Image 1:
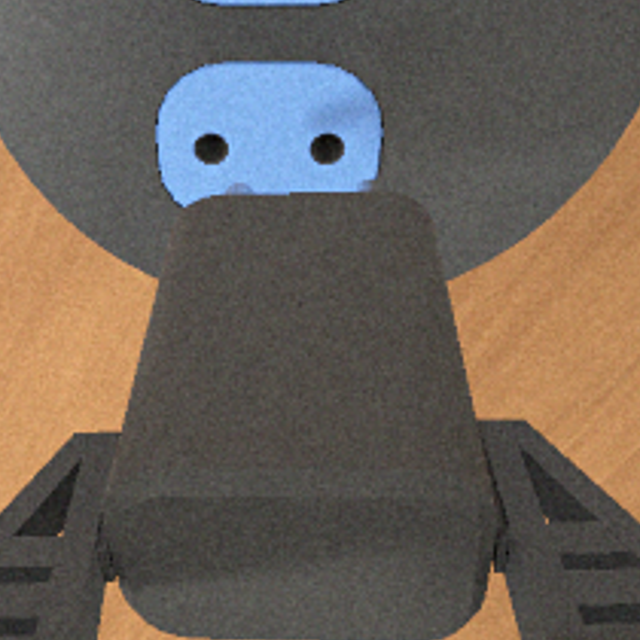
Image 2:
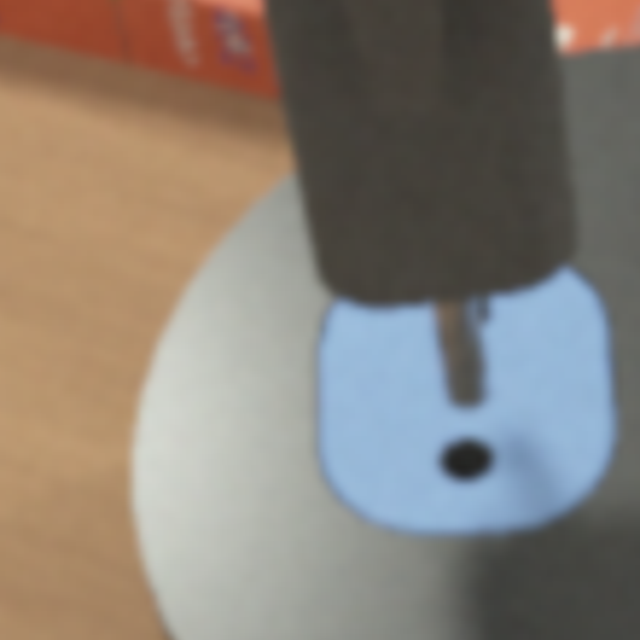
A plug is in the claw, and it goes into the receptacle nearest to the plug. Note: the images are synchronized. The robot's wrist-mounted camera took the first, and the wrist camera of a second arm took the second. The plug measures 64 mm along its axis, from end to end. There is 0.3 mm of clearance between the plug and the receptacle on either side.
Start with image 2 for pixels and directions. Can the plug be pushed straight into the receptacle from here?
Not yet. Tilt the plug's back end 3 deg to the near side, pivoting on its leading end. Roll it 3 deg clockwise, as seen from its back end. Shift the plug 5 mm to the far side. Then push it straight in.
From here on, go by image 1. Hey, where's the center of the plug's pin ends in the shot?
(304,191)
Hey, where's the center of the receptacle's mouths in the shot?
(269,149)
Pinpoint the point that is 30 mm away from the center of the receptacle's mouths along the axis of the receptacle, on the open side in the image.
(270,248)
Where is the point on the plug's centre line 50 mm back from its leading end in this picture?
(299,451)
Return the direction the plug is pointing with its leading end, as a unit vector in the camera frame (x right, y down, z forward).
[0.07, -0.56, 0.82]
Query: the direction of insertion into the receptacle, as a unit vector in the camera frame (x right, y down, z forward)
[0.02, -0.54, 0.84]
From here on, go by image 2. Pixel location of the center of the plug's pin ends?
(461,322)
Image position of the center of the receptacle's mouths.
(464,384)
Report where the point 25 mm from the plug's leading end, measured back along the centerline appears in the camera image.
(432,128)
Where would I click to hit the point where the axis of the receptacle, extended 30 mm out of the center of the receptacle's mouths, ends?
(442,178)
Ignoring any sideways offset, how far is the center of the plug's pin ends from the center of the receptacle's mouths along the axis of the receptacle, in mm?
16 mm
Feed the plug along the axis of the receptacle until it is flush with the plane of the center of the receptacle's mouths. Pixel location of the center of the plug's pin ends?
(472,424)
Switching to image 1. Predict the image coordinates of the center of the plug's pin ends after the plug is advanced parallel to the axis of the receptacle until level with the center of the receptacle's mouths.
(300,145)
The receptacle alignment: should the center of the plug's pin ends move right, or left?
Left
